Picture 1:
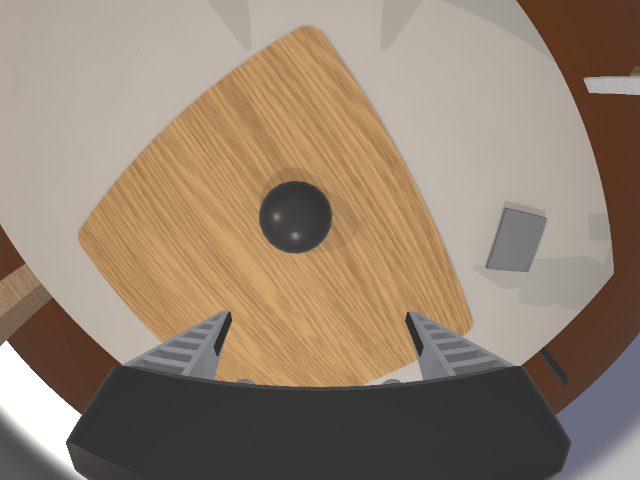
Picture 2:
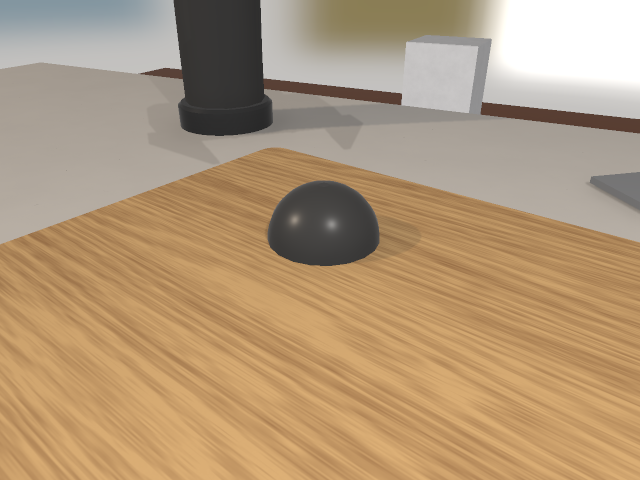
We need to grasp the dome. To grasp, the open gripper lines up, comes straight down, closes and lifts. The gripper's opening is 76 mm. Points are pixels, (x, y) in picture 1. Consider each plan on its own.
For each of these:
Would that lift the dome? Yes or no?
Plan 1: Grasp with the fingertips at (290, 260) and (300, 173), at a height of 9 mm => Yes
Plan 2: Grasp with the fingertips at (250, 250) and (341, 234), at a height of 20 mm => No
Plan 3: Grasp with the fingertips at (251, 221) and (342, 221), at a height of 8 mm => Yes
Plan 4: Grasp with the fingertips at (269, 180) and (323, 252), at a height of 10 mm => Yes
